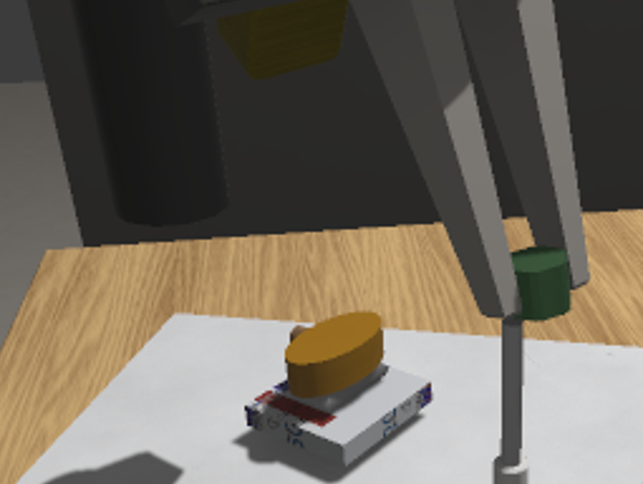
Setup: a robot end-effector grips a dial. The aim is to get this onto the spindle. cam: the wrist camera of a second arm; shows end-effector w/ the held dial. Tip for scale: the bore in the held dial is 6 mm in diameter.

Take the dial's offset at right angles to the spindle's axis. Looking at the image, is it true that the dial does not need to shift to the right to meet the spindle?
Yes

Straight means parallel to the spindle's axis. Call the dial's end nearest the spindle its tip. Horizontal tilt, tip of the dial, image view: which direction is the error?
Right

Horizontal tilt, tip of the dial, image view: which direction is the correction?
Left

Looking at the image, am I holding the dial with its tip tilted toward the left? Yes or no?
No

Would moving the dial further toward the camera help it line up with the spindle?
Yes
